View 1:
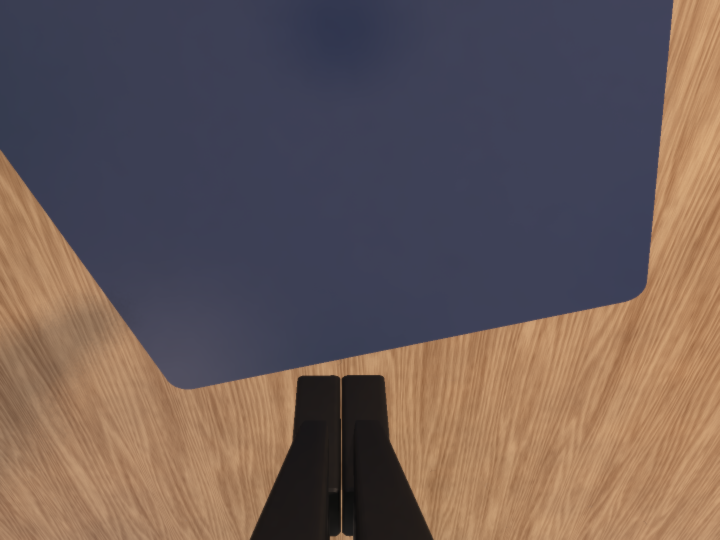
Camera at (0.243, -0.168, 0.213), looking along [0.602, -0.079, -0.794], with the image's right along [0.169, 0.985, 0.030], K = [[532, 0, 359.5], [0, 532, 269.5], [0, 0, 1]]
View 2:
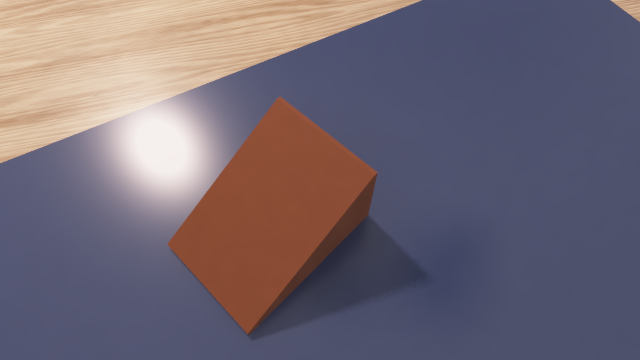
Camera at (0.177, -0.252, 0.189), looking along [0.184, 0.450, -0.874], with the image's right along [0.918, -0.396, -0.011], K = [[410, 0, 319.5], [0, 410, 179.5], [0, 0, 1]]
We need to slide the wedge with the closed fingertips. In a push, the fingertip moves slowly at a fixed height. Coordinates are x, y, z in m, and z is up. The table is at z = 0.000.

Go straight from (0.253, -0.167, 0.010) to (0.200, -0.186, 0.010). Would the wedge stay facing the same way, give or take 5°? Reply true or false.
false
